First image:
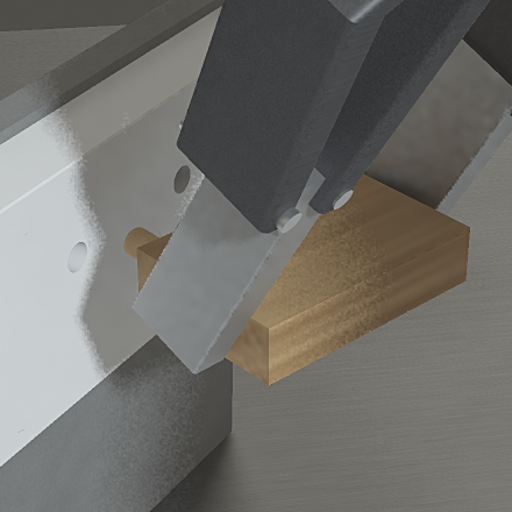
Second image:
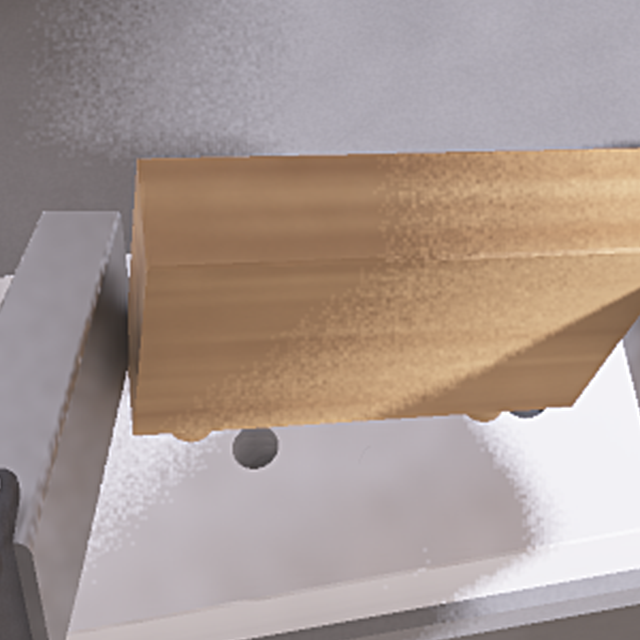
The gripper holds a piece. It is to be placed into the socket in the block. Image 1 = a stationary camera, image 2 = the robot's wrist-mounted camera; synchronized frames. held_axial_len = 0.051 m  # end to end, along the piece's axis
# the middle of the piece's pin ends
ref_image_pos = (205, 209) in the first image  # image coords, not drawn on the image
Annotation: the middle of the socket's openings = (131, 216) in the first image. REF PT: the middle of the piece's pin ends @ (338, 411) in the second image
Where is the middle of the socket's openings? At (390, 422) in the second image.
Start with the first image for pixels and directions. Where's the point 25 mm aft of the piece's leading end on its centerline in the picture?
(284, 253)
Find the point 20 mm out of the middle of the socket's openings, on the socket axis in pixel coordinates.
(208, 243)
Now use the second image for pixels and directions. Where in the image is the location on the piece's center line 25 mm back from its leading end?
(372, 323)
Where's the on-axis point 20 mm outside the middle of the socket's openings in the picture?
(375, 360)
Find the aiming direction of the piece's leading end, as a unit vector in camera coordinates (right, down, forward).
[-0.18, 0.48, 0.86]
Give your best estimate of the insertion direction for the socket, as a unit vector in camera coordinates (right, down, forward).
[0.11, 0.48, 0.87]
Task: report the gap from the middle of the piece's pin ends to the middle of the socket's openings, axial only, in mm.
15
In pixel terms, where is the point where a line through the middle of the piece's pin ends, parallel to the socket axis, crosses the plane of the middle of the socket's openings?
(352, 455)
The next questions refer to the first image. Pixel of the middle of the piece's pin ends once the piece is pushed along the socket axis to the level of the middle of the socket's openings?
(147, 189)
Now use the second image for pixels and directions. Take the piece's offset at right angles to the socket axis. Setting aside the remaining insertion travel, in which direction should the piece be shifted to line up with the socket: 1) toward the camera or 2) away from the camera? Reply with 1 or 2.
2
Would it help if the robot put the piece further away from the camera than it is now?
Yes
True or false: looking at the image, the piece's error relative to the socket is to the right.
False
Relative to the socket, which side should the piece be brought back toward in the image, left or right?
Right
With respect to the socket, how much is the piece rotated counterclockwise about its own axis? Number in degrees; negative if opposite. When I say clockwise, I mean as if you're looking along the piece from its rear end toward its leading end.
0.0
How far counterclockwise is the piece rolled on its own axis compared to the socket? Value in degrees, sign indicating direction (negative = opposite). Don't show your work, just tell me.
0.0
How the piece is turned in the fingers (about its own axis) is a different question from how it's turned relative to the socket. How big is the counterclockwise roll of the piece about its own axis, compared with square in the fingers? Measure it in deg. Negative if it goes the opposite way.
8.6
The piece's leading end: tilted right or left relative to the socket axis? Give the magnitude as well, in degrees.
16.2 degrees left
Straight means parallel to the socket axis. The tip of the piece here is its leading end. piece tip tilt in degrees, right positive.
-16.2
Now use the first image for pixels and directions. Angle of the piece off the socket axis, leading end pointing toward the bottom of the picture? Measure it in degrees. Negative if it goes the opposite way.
-8.0
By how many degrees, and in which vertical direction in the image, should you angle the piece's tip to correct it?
8.0° down
